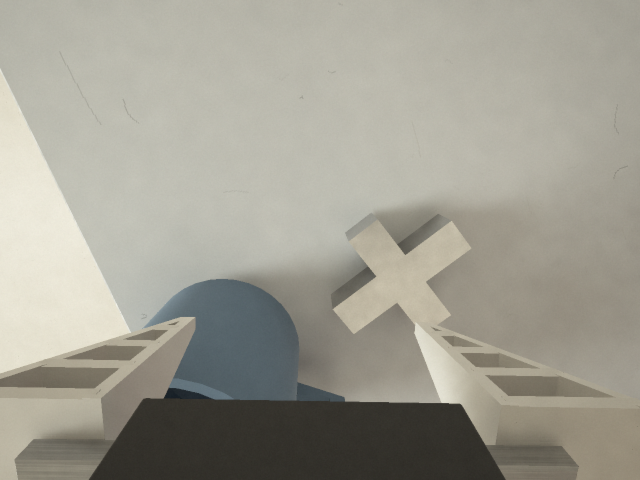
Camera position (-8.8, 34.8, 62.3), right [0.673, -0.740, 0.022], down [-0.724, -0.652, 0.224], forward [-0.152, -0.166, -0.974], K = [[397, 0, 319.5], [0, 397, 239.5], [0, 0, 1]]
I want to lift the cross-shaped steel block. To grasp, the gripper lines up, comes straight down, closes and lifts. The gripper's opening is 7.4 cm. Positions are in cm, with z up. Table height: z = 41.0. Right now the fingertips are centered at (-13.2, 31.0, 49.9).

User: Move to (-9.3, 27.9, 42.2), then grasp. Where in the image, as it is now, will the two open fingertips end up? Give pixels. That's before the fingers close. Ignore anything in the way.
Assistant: (331, 244) and (471, 248)

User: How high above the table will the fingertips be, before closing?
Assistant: 1.2 cm

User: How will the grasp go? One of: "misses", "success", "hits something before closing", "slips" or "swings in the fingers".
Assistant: success

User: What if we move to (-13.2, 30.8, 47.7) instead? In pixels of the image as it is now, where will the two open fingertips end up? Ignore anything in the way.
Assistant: (215, 301) and (403, 305)
